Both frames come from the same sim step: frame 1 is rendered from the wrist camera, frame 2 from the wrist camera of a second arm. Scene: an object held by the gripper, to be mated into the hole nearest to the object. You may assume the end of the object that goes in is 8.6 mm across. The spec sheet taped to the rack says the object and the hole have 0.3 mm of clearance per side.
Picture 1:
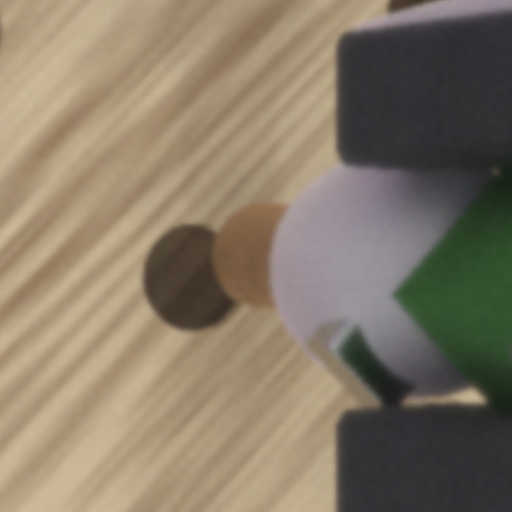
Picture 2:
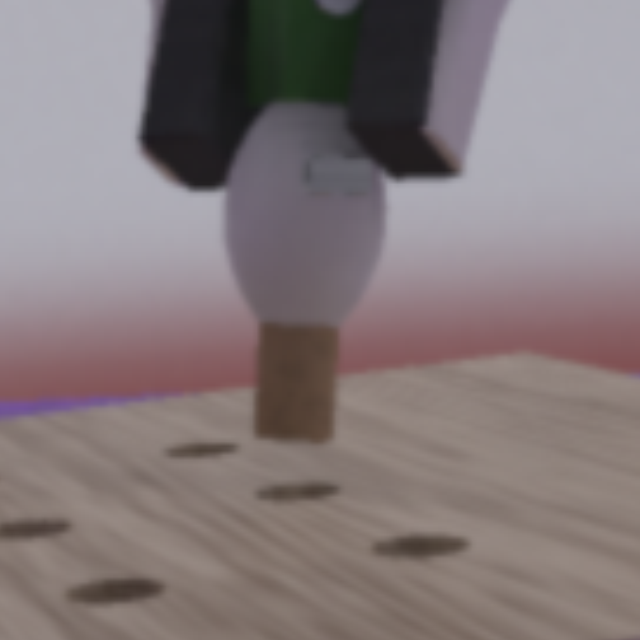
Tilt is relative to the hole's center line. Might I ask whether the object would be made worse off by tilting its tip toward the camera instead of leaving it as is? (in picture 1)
Yes
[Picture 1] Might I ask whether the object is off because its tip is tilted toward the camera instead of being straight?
Yes
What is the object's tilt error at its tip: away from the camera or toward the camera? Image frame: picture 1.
The tip is off by 8.5° toward the camera.
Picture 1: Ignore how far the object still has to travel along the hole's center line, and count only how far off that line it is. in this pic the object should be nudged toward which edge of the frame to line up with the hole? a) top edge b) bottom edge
b
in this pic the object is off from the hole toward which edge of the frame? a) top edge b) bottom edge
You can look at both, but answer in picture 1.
a
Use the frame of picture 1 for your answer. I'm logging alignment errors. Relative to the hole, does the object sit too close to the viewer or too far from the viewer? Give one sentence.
It sits too far from the viewer.
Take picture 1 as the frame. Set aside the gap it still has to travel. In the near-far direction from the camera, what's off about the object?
It's too far from the camera.
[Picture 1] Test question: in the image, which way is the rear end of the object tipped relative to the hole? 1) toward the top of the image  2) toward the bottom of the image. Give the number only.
2
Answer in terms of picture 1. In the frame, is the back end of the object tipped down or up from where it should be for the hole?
down
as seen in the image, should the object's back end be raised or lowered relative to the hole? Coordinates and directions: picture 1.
it should be raised.
